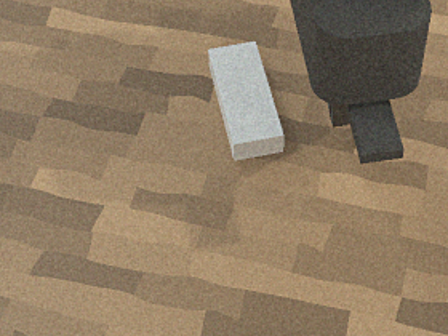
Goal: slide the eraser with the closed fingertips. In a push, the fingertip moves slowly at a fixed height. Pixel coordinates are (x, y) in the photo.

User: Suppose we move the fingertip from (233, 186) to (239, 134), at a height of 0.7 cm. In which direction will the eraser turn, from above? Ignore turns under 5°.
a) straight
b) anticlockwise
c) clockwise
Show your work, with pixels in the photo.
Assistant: In the photo, it goes mostly up.
The center of mass is at (245, 99).
The push's line passes through the center of mass.
Pushing up, through the center of mass, slides it with almost no turn.
Answer: a
